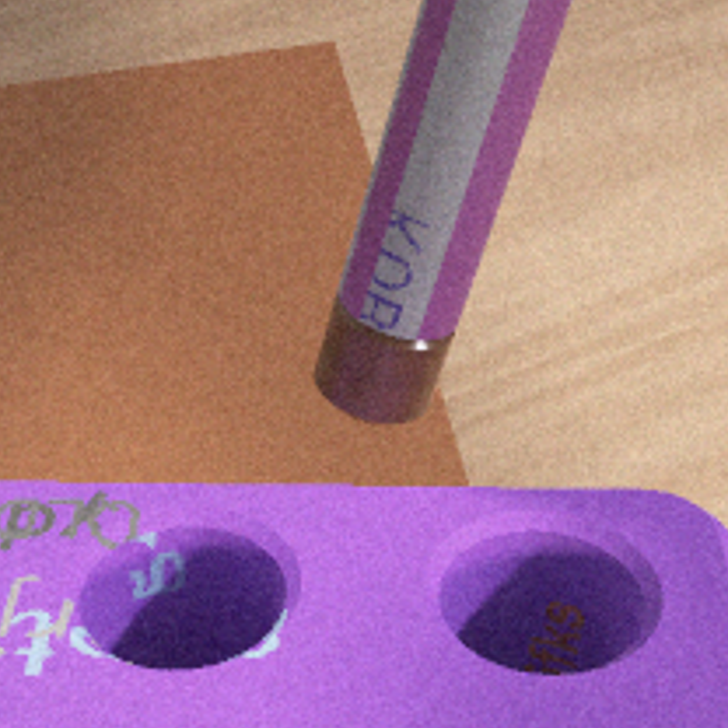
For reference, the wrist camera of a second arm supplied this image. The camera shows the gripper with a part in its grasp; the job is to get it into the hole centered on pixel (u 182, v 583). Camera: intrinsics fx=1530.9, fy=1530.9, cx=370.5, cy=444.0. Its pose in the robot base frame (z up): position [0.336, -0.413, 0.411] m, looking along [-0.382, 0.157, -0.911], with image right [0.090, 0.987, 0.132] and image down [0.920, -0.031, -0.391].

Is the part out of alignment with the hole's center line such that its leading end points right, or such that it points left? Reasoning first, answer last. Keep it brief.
Leading end at [369, 395]
30 mm back along its center line: [471, 77]
If it were straight, that would be at [372, 68]
The difference has a component of 99.8 px right
At about 13.37 px/mm, that's 99.8 / 13.37 = 7.5 mm
Its tail end leans asin(7.5 / 30) = 14° that way, so its leading end points left
Final answer: left
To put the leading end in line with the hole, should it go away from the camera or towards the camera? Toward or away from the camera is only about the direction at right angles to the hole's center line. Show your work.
Leading end at [369, 395], hole at [182, 583]
Gap along the axis ≈ 2.6 mm
Pushed straight in, it lands at [369, 419]
Its miss has a component of 156.1 px away from the camera
Scale that way ≈ 7.85 px/mm
Offset = 156.1 / 7.85 = 19.9 mm
Final answer: towards
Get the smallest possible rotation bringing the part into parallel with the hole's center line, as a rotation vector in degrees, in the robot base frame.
[13, -1, 7]
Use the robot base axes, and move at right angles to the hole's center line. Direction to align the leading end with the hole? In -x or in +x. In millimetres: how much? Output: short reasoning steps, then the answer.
Move right ≈ -15.6 mm, along [0.03, 1.00, 0.09]
Move away from the camera ≈ -19.9 mm, along [-0.87, 0.08, -0.48]
x: -15.6 × 0.03 + -19.9 × -0.87 = 16.8 mm
Final answer: +x, 16.8 mm
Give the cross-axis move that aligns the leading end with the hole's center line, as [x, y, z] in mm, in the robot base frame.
[16.8, -17.1, 8.2]
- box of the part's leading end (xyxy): [322, 366, 415, 425]
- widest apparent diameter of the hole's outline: 209 px
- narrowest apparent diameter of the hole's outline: 141 px
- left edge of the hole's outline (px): [77, 587]
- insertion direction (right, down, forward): [-0.01, 0.79, 0.62]
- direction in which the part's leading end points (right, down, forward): [-0.26, 0.78, 0.58]
